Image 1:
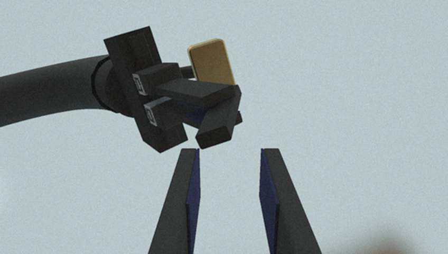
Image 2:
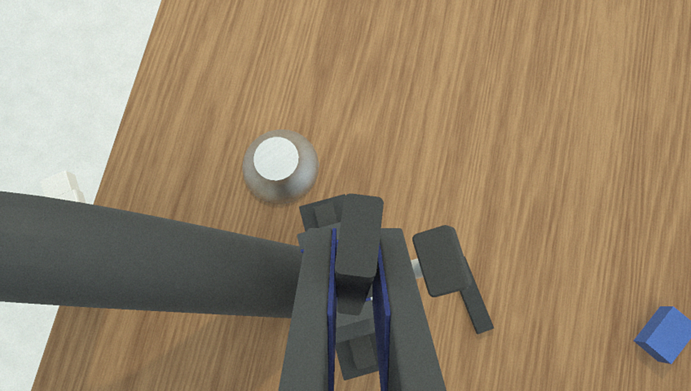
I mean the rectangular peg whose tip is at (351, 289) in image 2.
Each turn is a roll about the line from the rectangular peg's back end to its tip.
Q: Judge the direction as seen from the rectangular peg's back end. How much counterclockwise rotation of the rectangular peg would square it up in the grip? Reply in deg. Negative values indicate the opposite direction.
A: 7

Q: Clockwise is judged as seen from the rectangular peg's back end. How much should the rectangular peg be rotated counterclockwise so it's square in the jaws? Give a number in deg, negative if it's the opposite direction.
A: 7

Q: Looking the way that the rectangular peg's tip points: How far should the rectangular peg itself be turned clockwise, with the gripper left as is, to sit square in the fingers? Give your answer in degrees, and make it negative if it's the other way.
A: -7

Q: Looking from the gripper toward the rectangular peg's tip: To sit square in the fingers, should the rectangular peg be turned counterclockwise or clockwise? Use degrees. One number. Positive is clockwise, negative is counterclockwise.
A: -7
